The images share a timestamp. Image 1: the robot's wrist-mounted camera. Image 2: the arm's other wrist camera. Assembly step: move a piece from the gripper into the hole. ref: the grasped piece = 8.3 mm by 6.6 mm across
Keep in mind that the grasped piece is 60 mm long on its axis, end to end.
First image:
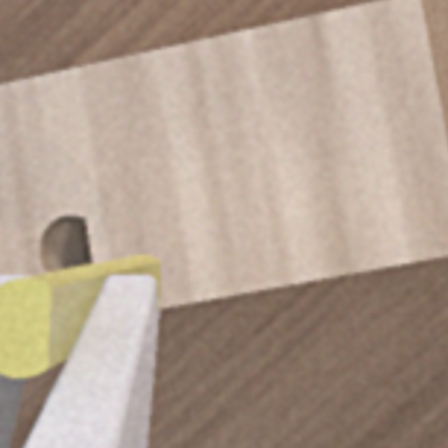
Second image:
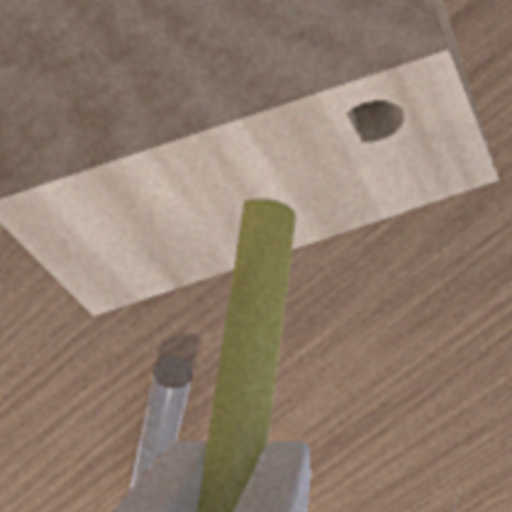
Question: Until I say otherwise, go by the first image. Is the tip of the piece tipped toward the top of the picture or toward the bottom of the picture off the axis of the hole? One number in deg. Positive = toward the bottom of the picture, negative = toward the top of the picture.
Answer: 0
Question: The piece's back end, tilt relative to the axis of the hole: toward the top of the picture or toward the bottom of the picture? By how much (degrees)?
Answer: 0 degrees
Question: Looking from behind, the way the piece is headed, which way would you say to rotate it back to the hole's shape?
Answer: Counterclockwise.
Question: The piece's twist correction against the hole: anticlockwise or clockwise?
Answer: The twist correction is anticlockwise.
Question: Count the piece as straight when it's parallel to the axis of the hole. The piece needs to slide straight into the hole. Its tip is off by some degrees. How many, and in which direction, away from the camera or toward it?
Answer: 16 degrees, away from the camera.
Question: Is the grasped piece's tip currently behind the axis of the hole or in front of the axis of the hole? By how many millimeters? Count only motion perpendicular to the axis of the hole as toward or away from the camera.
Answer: in front, 16.0 mm
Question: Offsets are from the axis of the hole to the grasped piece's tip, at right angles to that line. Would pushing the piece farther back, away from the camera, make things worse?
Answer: No
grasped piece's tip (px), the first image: (141, 289)
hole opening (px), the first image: (70, 250)
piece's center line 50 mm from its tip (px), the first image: (47, 319)
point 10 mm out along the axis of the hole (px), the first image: (33, 258)
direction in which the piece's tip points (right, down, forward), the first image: [-0.03, 0.17, 0.98]
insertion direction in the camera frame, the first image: [0.23, 0.09, 0.97]
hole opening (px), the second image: (373, 121)
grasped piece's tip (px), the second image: (265, 214)
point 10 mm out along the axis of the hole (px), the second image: (385, 174)
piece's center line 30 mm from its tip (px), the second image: (236, 422)
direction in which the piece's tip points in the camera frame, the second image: [-0.01, -0.83, 0.55]
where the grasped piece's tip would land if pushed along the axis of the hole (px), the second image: (251, 133)
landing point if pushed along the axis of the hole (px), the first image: (189, 274)
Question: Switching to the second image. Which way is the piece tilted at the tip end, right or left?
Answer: Right
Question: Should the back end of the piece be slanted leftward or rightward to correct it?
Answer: It should be slanted rightward.
